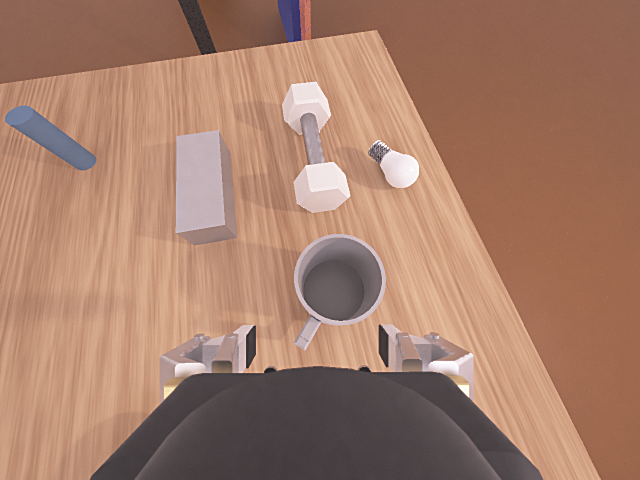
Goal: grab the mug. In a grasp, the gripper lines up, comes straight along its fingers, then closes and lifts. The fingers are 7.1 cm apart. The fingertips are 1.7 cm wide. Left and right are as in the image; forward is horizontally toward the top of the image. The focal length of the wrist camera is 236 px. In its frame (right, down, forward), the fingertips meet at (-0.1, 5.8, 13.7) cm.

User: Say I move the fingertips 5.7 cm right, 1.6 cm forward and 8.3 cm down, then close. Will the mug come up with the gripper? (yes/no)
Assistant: no

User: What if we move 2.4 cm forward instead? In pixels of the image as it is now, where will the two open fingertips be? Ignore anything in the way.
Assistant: (259, 297) and (375, 296)

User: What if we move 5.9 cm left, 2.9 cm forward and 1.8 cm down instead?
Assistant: (181, 292) and (284, 291)
